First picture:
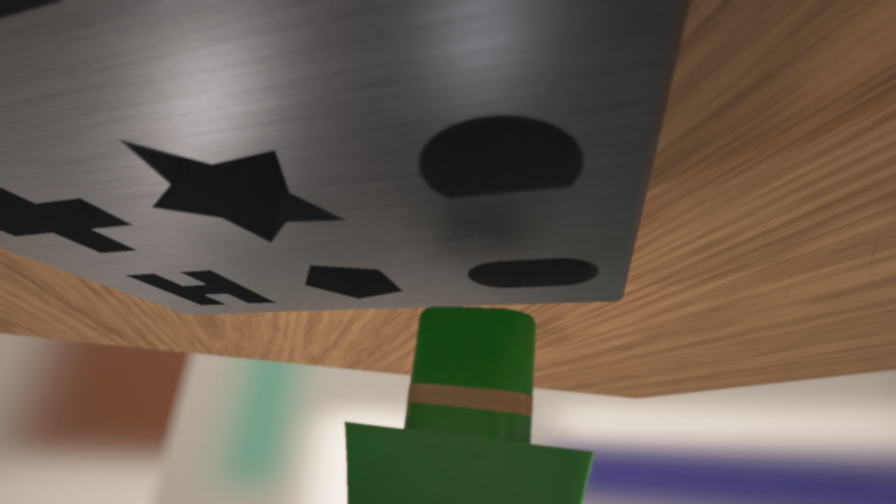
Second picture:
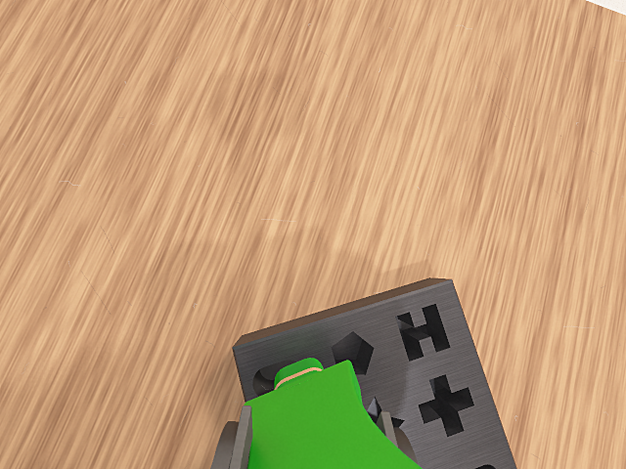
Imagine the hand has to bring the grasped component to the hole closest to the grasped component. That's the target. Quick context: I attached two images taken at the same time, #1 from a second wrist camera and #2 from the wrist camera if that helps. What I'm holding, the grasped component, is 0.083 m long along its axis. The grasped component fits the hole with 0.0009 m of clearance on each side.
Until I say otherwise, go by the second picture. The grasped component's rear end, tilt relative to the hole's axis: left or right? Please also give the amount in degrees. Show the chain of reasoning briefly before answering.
Tip at x=299, y=376
50 mm back along its center line: x=314, y=451
If it were straight, that would be at x=301, y=458
The difference has a component of 12.3 px right
At about 3.98 px/mm, that's 12.3 / 3.98 = 3.1 mm
Its rear end leans asin(3.1 / 50) = 4° that way, so its tip points left
Final answer: 4° right
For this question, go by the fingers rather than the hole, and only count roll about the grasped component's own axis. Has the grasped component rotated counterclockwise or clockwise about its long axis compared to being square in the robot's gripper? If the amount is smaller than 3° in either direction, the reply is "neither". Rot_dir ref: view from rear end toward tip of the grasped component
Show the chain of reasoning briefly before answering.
Across its tip, its midline runs from x=276, y=385 to x=321, y=367
Square in the fingers, that would run from x=275, y=375 to x=322, y=376
So it's rolled about 23° counterclockwise
Final answer: Counterclockwise
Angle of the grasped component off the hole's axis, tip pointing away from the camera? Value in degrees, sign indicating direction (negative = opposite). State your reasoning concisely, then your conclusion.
If it were straight, the grasped component would be seen about 21° from end-on
It's seen about 20° from end-on
Its rear end leans 21 - 20 = 1° toward the camera, so its tip points away from the camera
Final answer: 1
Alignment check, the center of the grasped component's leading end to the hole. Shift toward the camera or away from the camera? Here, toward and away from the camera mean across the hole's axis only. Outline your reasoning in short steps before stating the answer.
The second picture: tip at x=299, y=376, hole at x=278, y=379
The first picture: tip at x=476, y=315, hole at x=531, y=274
Let g be the gap along the axis, d the offset away from the second picture's camera, and s the offset to the right in the second picture
s ≈ 9.3 mm
In the second picture it looks -2.3 mm out along the axis: 0.37 g + 0.92 d - 0.08 s = -2.3
In the first picture it looks 7.6 mm out along the axis: 0.94 g - 0.34 d - 0.09 s = 7.6
Solving: g = 7.3 mm, d = -4.6 mm
Final answer: Away
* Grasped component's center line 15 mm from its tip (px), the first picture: x=468, y=399
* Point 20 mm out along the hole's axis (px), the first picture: x=533, y=386
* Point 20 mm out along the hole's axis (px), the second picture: x=274, y=401
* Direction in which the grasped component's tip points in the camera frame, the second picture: [-0.13, 0.16, 0.98]
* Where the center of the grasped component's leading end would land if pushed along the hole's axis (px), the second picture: x=299, y=369
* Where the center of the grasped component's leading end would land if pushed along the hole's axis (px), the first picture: x=477, y=279
